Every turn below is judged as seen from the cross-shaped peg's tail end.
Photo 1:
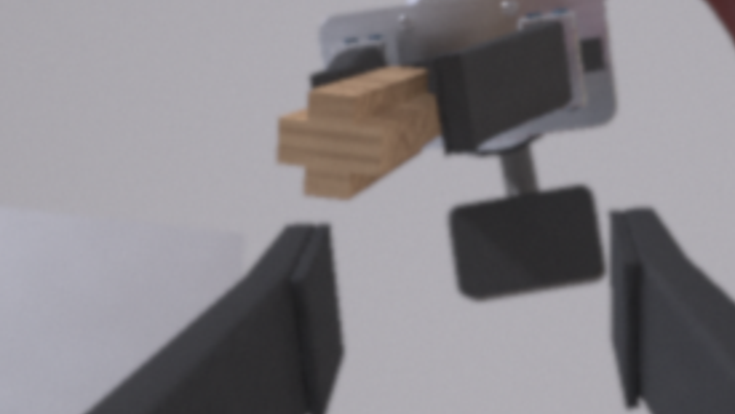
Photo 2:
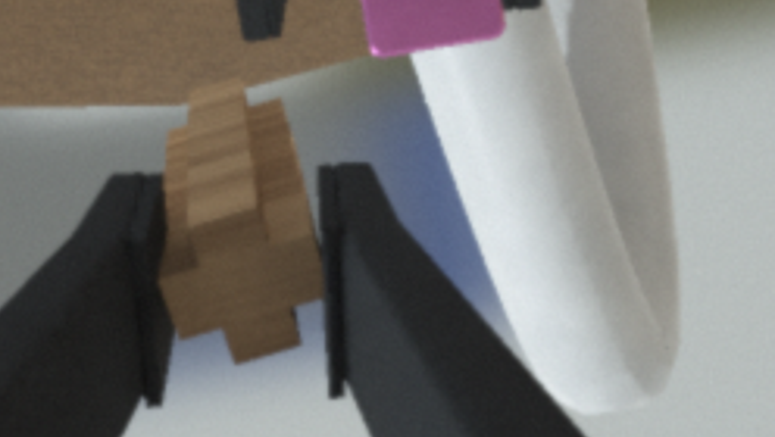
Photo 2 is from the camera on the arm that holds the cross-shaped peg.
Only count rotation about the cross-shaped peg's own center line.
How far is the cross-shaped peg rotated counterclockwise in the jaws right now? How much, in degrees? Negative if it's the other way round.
13
